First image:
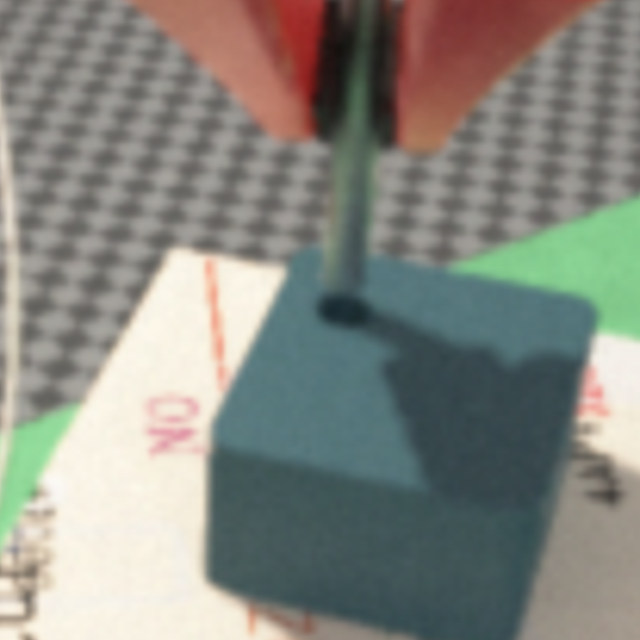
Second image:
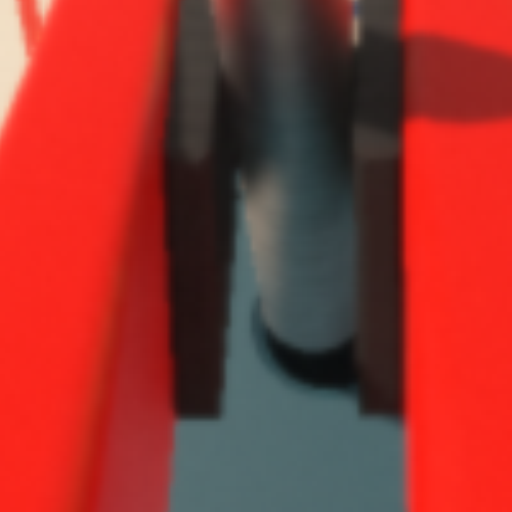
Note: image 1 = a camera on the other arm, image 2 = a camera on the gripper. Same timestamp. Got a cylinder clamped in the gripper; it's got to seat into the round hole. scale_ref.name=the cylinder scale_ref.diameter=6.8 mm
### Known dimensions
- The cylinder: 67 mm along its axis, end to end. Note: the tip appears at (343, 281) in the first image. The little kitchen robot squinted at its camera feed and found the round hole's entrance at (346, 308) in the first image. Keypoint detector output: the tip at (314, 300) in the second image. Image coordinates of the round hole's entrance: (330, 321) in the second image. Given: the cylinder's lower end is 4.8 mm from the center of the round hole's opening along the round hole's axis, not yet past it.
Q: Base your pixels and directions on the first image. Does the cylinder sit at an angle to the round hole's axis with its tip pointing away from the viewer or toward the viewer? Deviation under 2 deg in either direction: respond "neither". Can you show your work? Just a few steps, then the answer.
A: If it were straight, the cylinder would be seen about 56° from end-on
It's seen about 56° from end-on
Its top leans 56 - 56 = 0°
Final answer: neither

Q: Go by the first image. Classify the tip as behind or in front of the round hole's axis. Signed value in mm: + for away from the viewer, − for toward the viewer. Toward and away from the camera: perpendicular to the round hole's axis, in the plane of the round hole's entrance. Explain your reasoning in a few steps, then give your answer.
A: The first image: tip at (343, 281), round hole at (346, 308)
The second image: tip at (314, 300), round hole at (330, 321)
Let g be the gap along the axis, d the offset away from the first image's camera, and s the offset to the right in the first image
s ≈ -0.9 mm
In the first image it looks 3.9 mm out along the axis: 0.82 g + 0.57 d = 3.9
In the second image it looks 1.4 mm out along the axis: 0.28 g + 0.96 d - 0.04 s = 1.4
Solving: g = 4.7 mm, d = 0.0 mm
Final answer: 0.0
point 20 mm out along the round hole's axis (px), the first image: (357, 195)
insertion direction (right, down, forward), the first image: [-0.01, 0.74, 0.68]
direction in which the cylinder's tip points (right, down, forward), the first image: [-0.01, 0.74, 0.68]
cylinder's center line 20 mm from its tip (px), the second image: (303, 198)
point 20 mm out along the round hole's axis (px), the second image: (322, 224)
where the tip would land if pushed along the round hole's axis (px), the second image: (316, 322)
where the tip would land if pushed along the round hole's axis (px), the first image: (341, 307)
